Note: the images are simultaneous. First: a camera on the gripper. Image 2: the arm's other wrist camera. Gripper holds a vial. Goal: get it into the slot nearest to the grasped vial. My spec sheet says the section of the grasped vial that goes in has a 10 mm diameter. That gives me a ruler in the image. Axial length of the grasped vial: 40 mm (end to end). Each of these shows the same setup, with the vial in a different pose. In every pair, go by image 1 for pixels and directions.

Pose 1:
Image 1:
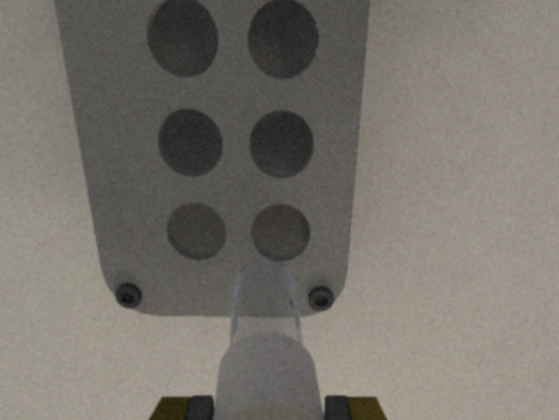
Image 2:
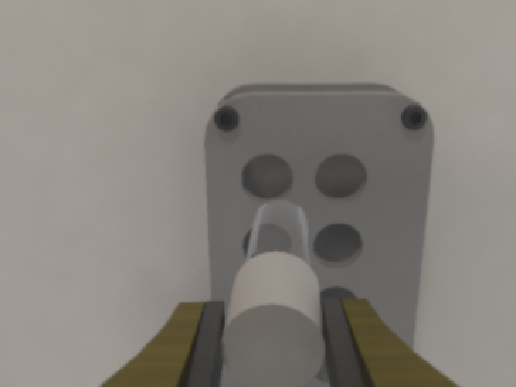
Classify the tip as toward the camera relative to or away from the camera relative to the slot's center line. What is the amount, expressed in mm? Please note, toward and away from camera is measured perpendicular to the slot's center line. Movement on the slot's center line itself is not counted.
0 mm

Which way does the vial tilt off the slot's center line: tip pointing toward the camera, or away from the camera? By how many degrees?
0°

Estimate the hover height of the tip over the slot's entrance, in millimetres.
26 mm

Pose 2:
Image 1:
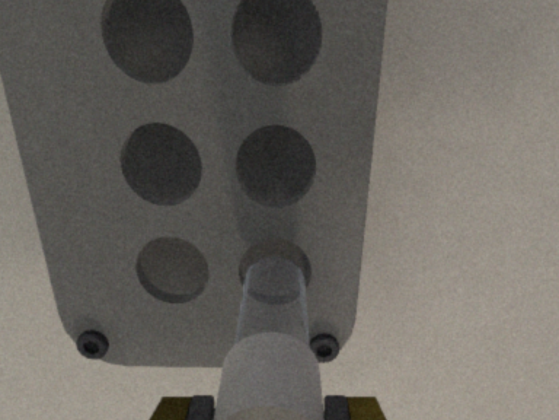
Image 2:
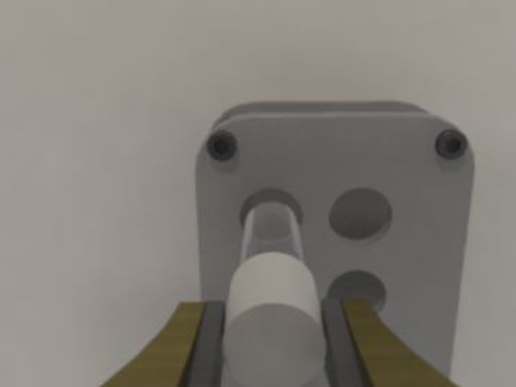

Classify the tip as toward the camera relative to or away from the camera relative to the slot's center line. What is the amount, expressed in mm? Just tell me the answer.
0 mm

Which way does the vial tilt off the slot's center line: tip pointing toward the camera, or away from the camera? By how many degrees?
0°

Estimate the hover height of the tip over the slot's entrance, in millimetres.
4 mm
